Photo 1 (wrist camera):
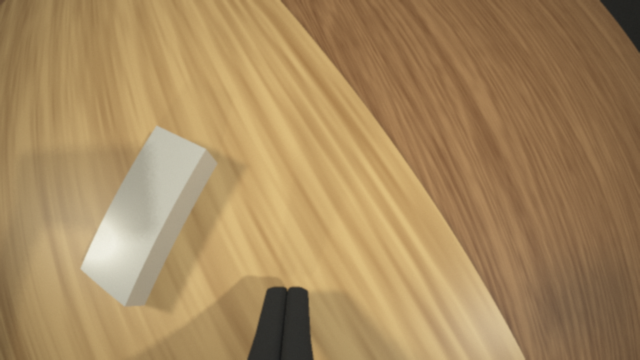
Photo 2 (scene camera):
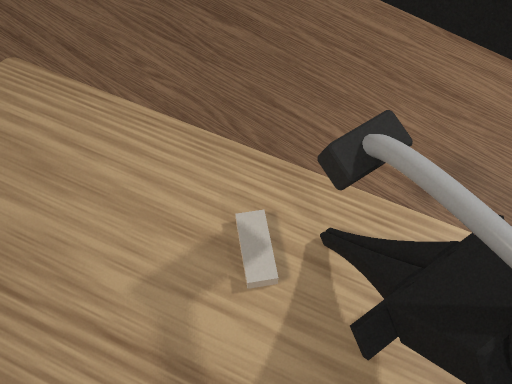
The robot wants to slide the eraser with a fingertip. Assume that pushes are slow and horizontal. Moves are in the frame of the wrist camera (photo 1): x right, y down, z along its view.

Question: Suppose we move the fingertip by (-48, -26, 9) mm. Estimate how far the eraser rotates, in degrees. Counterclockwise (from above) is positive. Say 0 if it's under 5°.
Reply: 20
